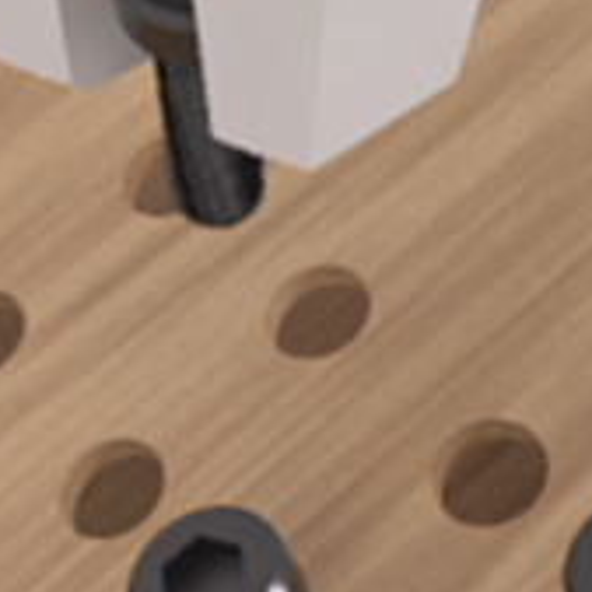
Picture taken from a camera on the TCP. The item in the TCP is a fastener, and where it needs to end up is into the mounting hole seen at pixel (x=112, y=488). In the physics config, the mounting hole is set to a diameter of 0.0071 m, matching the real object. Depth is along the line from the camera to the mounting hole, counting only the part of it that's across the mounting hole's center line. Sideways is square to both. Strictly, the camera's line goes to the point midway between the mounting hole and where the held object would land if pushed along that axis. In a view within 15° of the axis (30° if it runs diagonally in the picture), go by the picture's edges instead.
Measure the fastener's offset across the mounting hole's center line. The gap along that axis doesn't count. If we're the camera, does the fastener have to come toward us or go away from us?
toward us

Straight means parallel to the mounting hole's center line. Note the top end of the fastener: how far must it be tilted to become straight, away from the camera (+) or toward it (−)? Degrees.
18.3°

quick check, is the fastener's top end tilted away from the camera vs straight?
no

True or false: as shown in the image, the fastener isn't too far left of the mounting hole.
True

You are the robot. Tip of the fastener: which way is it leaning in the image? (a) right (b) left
b
